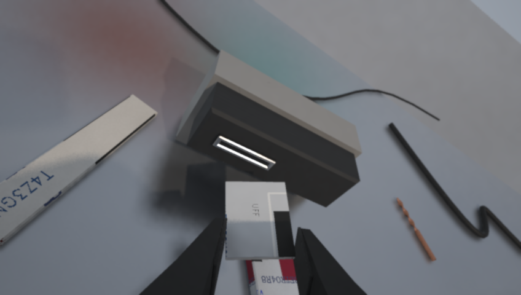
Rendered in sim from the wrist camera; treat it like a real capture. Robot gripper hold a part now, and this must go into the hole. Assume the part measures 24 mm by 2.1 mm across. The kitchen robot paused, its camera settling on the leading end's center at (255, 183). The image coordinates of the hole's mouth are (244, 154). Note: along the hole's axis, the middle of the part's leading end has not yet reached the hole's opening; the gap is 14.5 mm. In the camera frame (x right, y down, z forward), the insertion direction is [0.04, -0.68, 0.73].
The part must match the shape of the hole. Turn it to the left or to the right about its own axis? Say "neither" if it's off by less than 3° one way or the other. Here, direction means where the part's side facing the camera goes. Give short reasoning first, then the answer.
Across its leading end, its midline runs from (225, 182) to (284, 183)
Matched to the hole, that would run from (228, 174) to (279, 190)
So it's rolled about 25° to the left
Answer: Right

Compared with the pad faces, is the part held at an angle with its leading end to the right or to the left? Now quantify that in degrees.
Left, 8°

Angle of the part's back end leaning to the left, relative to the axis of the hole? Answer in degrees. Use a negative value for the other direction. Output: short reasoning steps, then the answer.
Leading end at (255, 183)
30 mm back along its center line: (260, 253)
If it were straight, that would be at (250, 250)
The difference has a component of 10.5 px to the right
At about 2.91 px/mm, that's 10.5 / 2.91 = 3.6 mm
Its back end leans asin(3.6 / 30) = 7° that way, so its leading end points to the left
Answer: -7

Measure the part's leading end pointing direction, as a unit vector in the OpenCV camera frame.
[-0.07, -0.73, 0.68]

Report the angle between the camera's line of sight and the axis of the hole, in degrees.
45°

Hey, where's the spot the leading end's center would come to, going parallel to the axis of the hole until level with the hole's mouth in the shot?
(257, 157)

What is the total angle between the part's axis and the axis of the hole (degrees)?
8°
